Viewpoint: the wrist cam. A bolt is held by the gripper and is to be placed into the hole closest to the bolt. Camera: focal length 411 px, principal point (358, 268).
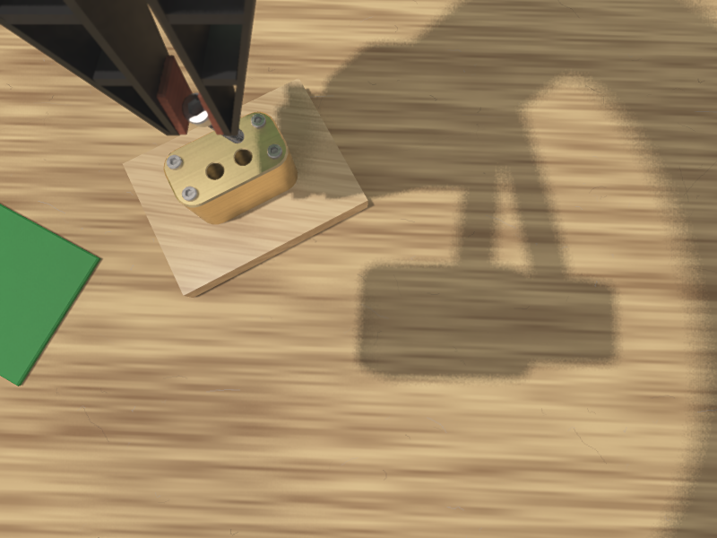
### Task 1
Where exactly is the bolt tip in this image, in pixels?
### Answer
(237, 136)

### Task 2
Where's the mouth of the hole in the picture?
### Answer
(242, 156)

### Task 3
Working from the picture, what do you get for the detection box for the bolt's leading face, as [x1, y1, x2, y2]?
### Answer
[230, 129, 244, 143]

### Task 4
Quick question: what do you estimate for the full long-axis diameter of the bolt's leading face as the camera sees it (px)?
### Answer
15

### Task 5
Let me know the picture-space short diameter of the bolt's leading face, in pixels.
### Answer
14

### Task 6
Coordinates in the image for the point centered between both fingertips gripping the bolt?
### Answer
(205, 116)

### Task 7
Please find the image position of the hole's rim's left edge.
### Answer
(234, 156)

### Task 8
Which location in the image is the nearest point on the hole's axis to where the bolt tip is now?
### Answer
(228, 135)

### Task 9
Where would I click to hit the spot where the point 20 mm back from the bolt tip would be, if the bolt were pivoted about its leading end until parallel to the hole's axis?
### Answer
(216, 102)

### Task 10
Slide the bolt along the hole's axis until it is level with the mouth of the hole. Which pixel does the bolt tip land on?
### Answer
(250, 157)

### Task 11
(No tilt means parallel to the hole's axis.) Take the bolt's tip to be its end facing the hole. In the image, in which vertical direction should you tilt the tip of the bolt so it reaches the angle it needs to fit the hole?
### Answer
Down

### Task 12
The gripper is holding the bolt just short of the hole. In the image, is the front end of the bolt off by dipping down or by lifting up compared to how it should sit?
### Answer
up

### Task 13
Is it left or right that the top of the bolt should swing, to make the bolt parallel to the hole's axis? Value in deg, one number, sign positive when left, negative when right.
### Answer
-1

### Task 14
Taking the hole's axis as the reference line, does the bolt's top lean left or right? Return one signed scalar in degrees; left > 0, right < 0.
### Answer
1
